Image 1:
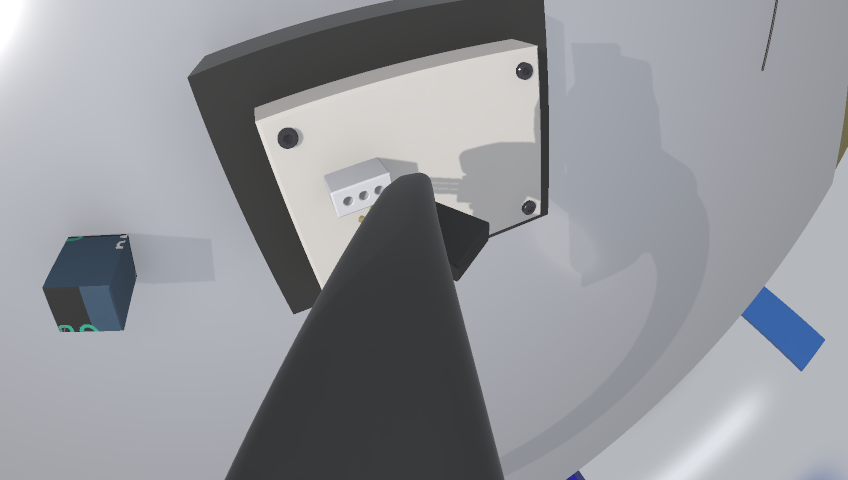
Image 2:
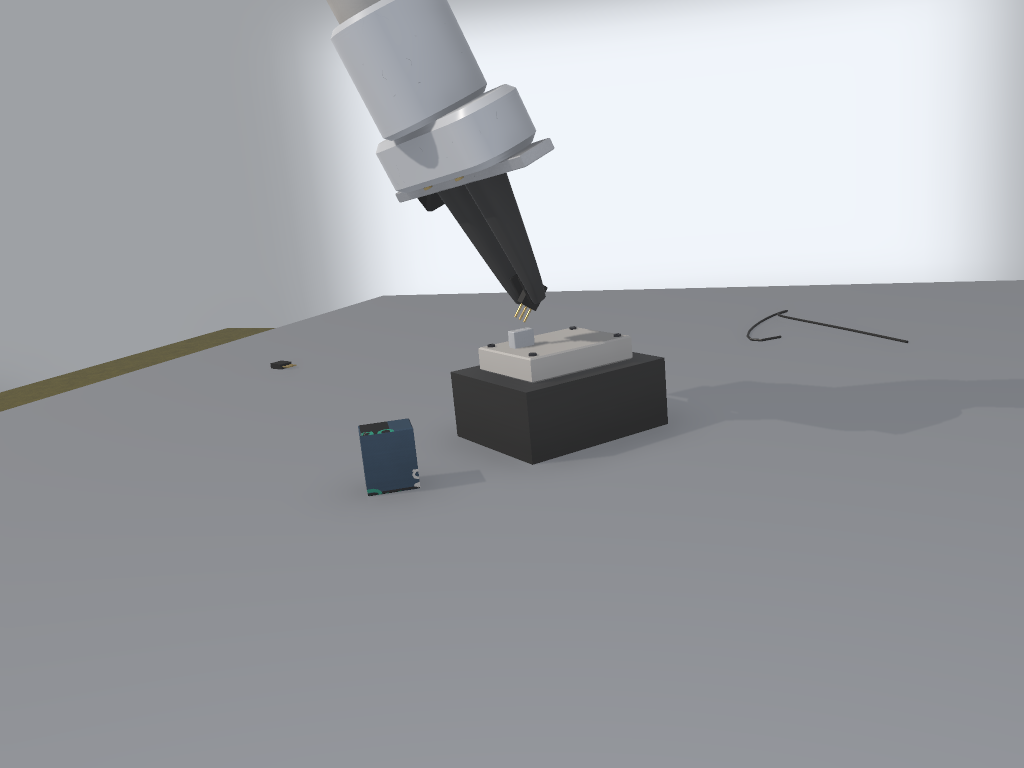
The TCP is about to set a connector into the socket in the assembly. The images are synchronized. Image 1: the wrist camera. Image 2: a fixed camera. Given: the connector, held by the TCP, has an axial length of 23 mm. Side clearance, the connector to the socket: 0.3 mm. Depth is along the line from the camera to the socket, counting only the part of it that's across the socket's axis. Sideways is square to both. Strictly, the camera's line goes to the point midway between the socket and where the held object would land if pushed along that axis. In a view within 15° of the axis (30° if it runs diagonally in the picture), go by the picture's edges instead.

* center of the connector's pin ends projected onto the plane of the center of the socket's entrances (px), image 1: (364, 195)
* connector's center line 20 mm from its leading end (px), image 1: (458, 245)
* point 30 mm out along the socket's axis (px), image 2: (515, 276)
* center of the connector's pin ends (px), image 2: (519, 319)
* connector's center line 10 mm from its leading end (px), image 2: (527, 303)
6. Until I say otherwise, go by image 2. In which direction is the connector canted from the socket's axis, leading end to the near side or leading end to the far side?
near side
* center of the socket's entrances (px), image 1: (364, 196)
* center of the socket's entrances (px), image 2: (520, 329)
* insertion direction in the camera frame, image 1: [-0.38, -0.53, 0.76]
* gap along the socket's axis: 5.7 mm
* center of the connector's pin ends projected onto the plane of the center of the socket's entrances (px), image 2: (520, 329)
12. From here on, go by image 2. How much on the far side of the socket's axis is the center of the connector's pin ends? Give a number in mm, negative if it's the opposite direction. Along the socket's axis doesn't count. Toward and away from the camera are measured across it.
0.1
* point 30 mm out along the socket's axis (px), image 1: (416, 282)
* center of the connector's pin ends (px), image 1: (371, 208)
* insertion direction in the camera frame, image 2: [0.09, 0.97, 0.23]
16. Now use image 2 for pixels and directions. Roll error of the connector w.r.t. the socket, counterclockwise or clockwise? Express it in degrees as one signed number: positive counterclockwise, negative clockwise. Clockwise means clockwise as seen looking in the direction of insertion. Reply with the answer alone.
1
